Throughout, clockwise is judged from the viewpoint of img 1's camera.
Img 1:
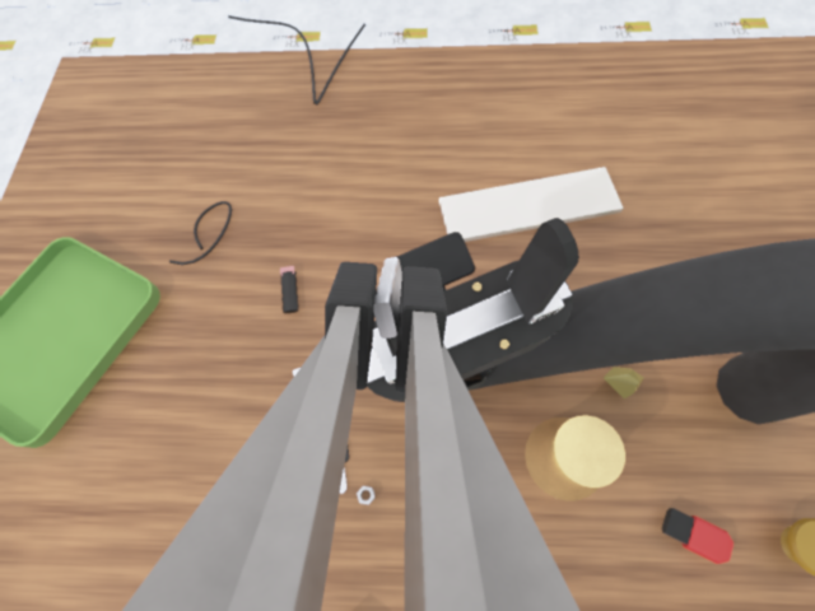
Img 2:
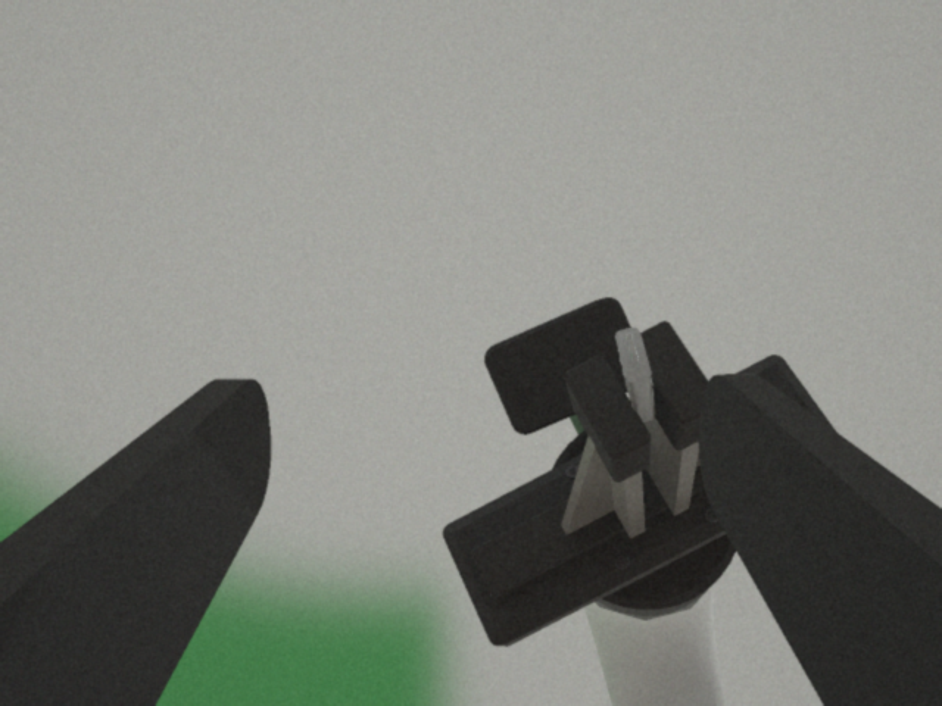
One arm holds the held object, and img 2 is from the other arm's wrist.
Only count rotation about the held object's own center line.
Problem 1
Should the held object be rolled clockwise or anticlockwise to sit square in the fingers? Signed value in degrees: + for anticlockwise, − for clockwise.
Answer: -16
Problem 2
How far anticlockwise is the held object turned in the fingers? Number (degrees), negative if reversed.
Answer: 16
